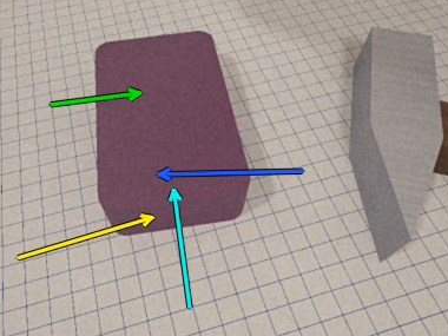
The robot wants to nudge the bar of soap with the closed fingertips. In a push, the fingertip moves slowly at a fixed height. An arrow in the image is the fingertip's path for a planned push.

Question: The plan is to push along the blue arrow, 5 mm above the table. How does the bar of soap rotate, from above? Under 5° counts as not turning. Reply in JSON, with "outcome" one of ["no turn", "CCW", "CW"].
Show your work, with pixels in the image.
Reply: The push goes from (301, 171) to (159, 174).
In the image, it goes mostly left.
The center of mass is at (165, 124). Projected to the push's height, it's at (166, 133).
The push's line passes below the center of mass.
Pushing left, below the center of mass, turns it clockwise.
Answer: {"outcome": "CW"}
